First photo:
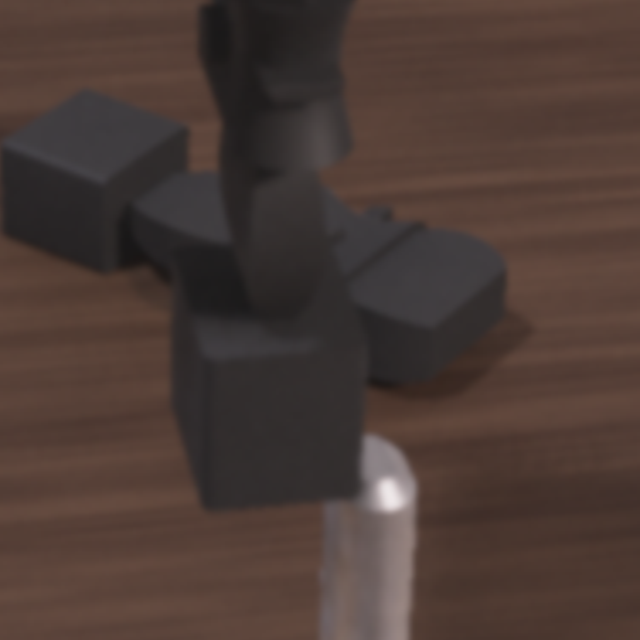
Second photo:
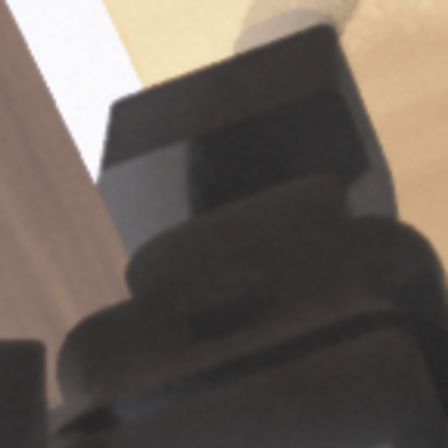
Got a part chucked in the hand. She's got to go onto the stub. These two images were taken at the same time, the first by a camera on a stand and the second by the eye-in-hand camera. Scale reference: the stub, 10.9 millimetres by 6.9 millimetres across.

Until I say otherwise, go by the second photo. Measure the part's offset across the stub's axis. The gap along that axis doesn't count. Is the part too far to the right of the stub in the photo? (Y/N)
N
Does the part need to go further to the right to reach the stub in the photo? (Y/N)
Y
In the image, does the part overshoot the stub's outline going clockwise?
Yes.
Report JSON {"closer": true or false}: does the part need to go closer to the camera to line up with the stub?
{"closer": false}
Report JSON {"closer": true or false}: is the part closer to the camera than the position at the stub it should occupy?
{"closer": true}
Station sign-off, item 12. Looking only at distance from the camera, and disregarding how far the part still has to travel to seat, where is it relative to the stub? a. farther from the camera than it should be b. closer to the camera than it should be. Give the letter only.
b
